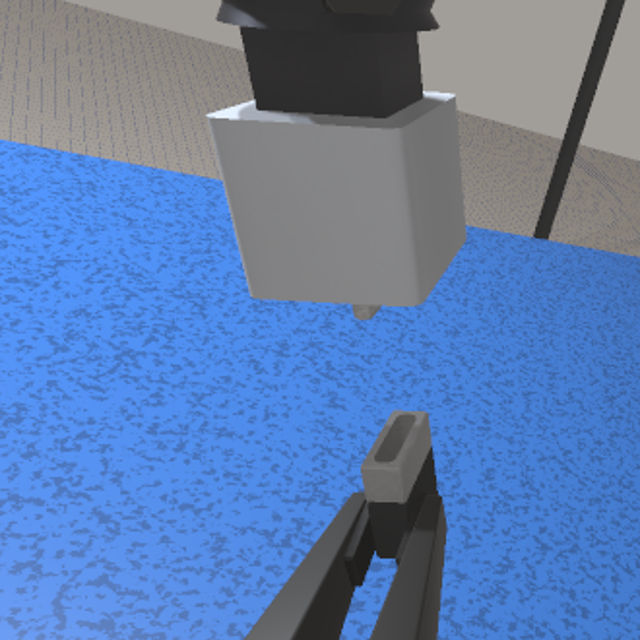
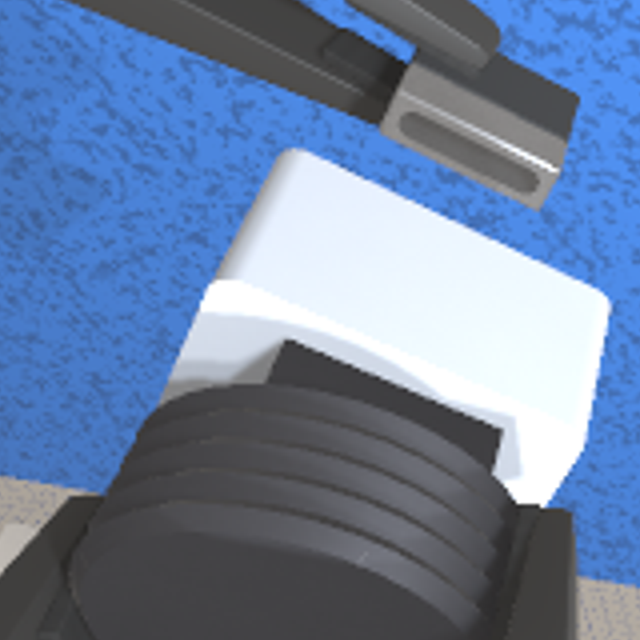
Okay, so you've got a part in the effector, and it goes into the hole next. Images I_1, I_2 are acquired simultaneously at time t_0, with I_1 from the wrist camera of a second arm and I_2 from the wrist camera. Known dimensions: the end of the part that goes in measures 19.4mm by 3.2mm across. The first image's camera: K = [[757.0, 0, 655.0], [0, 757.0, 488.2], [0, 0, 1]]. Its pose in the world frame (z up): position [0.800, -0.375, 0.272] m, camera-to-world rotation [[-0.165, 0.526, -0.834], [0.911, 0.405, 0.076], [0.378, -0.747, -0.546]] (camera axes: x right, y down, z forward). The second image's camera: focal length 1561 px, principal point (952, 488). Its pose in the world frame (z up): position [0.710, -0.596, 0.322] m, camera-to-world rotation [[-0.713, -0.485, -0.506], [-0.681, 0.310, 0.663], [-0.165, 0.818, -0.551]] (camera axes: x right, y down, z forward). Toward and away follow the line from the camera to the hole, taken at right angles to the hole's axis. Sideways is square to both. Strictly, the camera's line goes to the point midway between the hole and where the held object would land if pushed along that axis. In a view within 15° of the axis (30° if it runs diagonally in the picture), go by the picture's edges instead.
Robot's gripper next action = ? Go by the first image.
It's lined up and straight, so guide it straight in.
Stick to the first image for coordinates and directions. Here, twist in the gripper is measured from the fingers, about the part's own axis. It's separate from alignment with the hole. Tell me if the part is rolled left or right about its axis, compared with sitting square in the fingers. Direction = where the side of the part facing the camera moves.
left
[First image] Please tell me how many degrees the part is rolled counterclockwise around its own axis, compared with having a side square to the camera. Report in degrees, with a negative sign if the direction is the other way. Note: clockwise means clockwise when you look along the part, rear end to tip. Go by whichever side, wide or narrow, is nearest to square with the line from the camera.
-19
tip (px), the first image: (376, 301)
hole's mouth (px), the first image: (396, 437)
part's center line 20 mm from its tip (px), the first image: (360, 191)
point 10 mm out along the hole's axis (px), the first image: (389, 394)
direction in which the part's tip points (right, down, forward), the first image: [-0.06, 0.83, 0.55]
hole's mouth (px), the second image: (470, 153)
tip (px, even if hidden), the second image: (426, 272)
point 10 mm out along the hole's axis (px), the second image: (457, 190)
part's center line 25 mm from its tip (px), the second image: (383, 393)
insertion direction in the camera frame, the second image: [-0.05, -0.66, 0.75]
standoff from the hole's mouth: 30 mm
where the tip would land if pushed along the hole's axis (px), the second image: (468, 154)
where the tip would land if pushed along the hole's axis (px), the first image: (397, 437)
